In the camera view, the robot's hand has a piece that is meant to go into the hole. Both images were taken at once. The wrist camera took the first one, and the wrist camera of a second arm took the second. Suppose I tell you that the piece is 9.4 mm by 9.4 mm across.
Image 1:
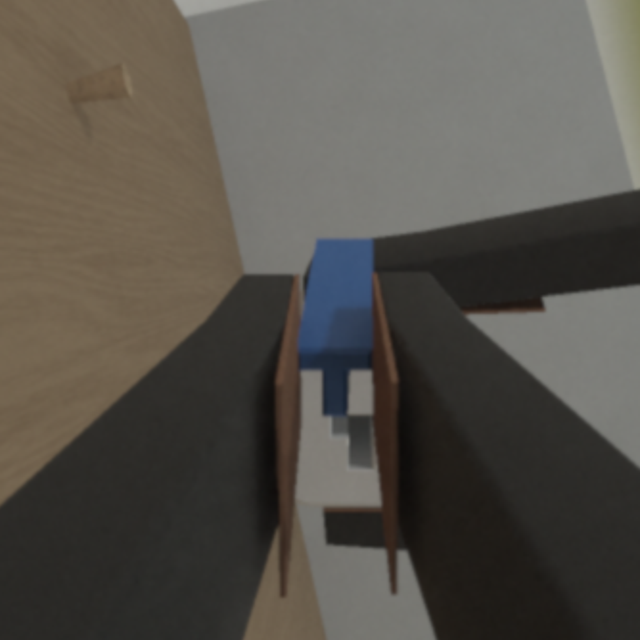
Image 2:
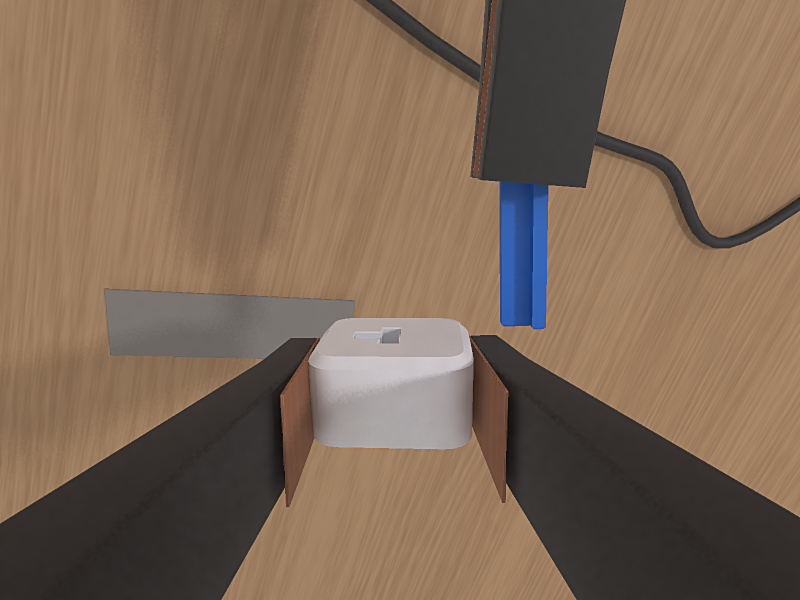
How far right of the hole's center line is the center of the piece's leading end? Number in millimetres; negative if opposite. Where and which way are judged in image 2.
34

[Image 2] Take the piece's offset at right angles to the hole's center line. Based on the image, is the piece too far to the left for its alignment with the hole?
No

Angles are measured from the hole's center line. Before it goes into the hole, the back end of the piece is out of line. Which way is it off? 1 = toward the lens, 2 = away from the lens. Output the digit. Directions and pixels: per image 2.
2

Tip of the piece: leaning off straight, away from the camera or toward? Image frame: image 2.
Toward

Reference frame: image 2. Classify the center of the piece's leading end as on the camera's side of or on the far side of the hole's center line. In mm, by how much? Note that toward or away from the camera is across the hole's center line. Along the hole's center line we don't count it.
4 mm to the far side

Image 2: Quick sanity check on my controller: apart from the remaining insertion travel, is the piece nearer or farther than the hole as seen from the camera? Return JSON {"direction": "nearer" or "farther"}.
{"direction": "farther"}
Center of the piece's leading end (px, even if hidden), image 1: (345, 264)
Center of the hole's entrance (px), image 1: (360, 442)
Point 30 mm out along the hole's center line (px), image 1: (366, 542)
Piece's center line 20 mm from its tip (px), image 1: (341, 310)
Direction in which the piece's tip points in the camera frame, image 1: [0.01, -0.28, 0.96]
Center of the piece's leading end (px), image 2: (521, 324)
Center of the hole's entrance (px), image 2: (376, 335)
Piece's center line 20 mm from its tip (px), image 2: (521, 240)
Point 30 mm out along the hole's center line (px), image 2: (372, 206)
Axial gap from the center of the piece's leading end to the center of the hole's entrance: 2 mm
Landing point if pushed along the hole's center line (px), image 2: (520, 331)
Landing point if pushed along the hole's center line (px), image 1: (345, 261)

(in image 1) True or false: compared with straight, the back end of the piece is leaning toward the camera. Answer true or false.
false

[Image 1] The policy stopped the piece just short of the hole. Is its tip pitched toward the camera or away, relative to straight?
Its tip is pitched toward the camera.
